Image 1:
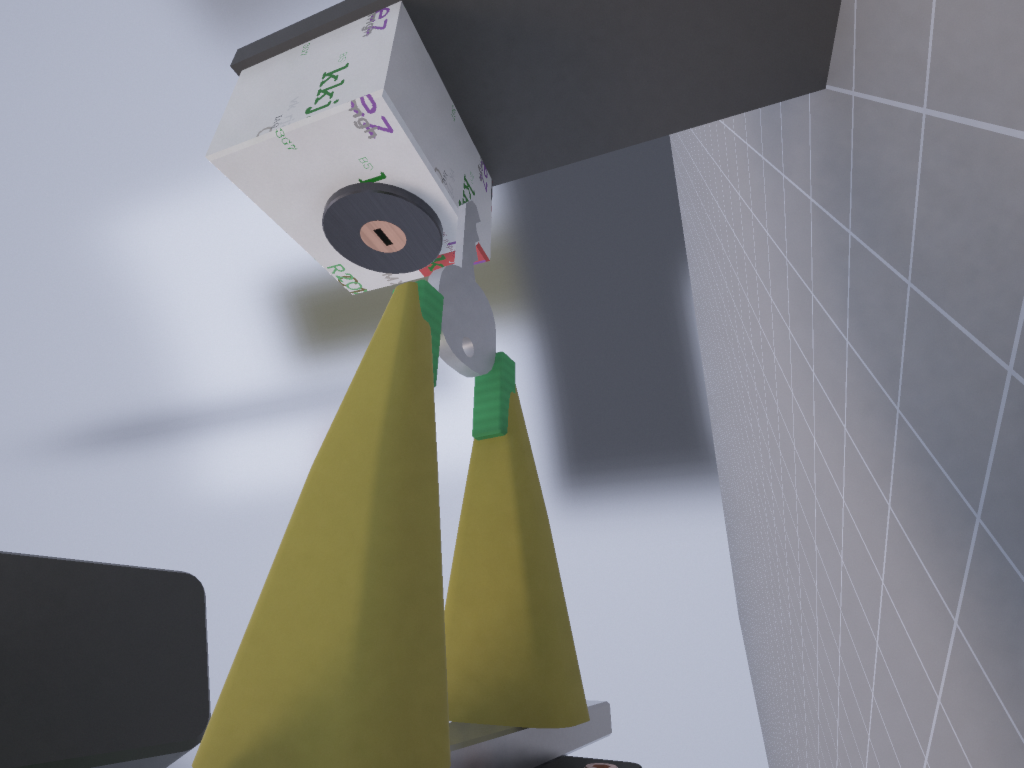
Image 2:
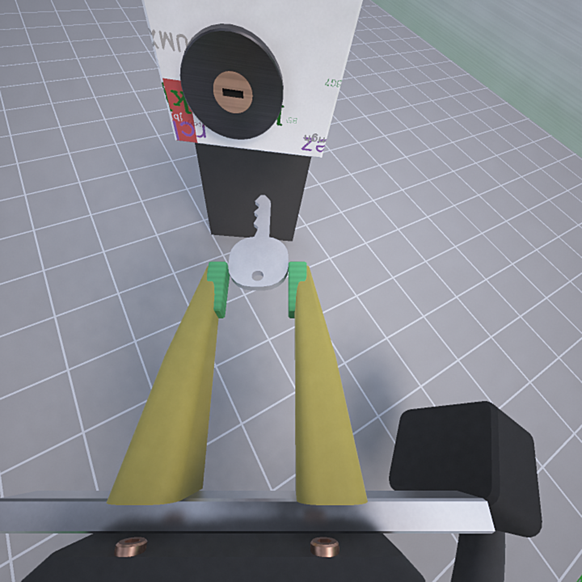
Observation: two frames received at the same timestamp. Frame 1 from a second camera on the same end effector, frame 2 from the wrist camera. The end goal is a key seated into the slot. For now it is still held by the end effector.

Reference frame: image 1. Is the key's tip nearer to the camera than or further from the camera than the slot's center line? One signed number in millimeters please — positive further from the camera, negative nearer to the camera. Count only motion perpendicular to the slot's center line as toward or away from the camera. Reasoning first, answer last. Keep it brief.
Image 1: tip at (470,204), slot at (383,237)
Image 2: tip at (263,197), slot at (233,93)
Let g be the gap along the axis, d the offset away from image 1's camera, and s the offset to the right in image 1
s ≈ 19.6 mm
In image 1 it looks -11.2 mm out along the axis: 0.75 g + 0.66 d - 0.06 s = -11.2
In image 2 it looks 17.8 mm across the axis (right is positive): -0.93 d - 0.37 s = 17.8
Solving: g = 10.3 mm, d = -26.9 mm
Answer: -26.9

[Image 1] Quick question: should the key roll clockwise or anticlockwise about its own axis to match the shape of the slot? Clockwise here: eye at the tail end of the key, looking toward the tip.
clockwise
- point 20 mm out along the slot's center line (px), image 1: (373,297)
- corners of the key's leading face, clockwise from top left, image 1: (464,203), (471,200), (476,205), (469,208)
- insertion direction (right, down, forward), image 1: [0.00, -0.88, 0.47]
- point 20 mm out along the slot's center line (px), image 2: (226,133)
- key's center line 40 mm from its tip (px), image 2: (257,284)
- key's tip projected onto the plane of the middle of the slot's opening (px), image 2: (264,178)
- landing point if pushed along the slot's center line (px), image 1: (472,171)

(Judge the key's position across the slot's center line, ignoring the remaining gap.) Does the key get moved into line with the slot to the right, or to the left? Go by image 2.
left

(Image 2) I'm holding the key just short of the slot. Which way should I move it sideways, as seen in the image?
Left.
